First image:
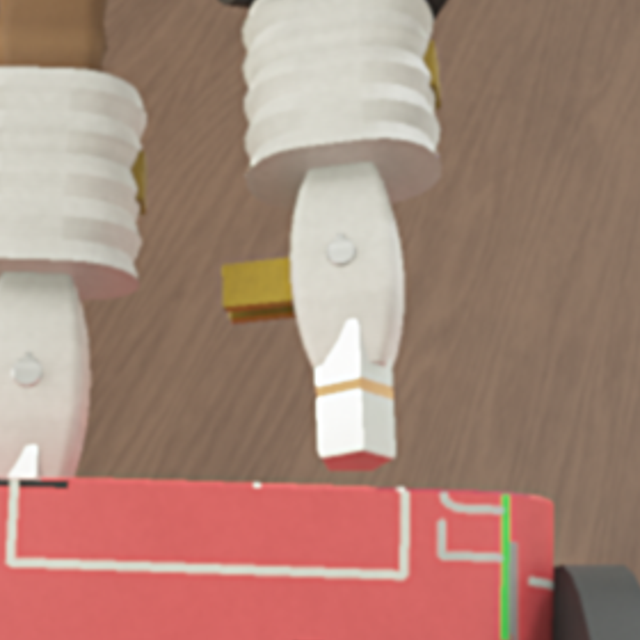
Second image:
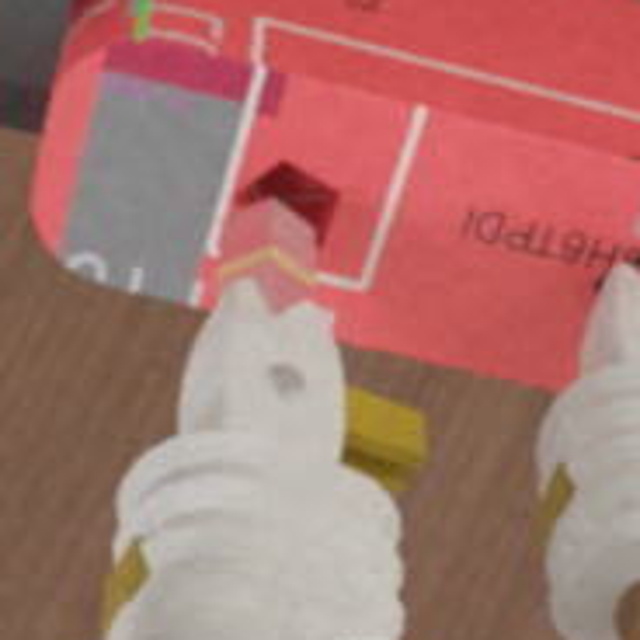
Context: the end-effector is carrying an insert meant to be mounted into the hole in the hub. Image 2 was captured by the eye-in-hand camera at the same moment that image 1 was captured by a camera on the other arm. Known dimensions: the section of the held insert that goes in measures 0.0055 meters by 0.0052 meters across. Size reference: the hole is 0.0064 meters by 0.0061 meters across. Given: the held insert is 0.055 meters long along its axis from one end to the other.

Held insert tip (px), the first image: (355, 461)
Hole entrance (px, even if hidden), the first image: (338, 504)
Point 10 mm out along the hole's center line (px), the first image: (341, 366)
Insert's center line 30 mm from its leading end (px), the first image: (339, 89)
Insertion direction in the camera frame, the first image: [-0.04, 0.99, -0.14]
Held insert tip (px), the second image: (265, 233)
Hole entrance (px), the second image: (287, 209)
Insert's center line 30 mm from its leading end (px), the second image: (257, 629)
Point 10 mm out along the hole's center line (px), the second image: (282, 302)
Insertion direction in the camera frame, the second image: [0.00, -0.63, 0.78]
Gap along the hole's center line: 3.1 mm
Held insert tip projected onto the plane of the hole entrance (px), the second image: (267, 205)
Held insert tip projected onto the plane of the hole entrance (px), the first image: (354, 504)
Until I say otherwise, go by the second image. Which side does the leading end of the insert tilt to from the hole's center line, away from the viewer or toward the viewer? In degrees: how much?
Toward, 9°
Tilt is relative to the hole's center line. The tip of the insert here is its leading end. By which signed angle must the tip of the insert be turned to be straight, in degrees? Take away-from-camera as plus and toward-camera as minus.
+9°
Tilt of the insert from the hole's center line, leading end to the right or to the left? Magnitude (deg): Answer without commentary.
Left, 1°
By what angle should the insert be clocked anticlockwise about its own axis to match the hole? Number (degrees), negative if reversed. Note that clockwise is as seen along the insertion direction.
12
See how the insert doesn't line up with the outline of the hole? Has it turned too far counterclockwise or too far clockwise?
clockwise
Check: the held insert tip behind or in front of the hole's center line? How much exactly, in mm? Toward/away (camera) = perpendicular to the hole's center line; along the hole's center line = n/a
In front, 0.2 mm
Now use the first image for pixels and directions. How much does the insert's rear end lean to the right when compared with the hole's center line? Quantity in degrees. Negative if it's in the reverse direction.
-4
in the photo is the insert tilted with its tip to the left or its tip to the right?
right
